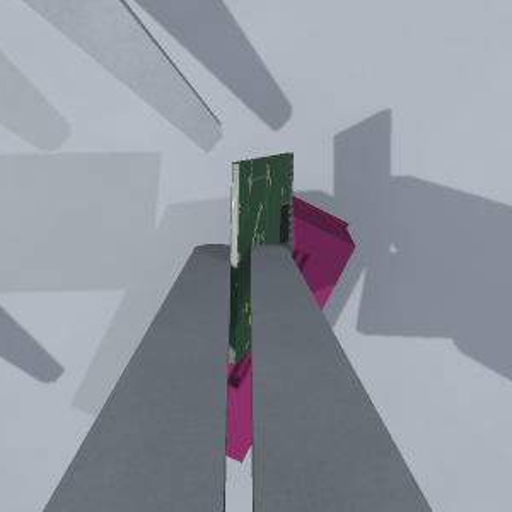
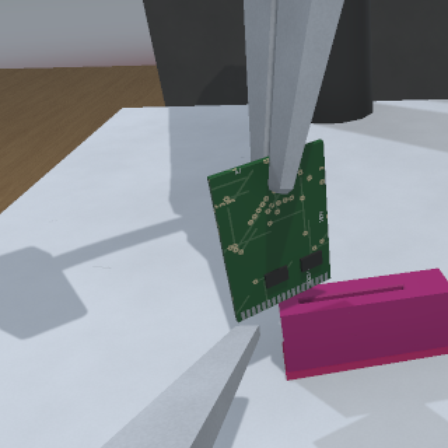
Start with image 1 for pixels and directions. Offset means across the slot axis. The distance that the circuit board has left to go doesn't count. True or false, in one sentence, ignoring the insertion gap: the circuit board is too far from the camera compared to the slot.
False, it is not too far from the camera.
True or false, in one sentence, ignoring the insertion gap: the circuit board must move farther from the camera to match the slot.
True, it must move farther from the camera.
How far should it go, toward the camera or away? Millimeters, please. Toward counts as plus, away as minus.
-24.4 mm
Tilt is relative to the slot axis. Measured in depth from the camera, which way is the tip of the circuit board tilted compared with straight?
Away from the camera
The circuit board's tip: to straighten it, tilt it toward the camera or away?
Toward, by 8°.
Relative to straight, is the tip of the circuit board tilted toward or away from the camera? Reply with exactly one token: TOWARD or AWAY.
AWAY
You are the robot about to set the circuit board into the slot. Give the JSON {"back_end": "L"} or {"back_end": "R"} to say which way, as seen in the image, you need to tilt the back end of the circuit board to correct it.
{"back_end": "R"}
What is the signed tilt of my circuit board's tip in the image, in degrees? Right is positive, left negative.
12°
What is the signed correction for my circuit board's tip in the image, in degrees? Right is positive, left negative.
-12°
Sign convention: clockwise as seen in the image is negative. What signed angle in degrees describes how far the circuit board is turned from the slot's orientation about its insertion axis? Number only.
26
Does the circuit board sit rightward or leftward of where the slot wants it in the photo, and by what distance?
Rightward, 9.0 mm
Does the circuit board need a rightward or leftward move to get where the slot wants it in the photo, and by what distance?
Leftward, 9.0 mm
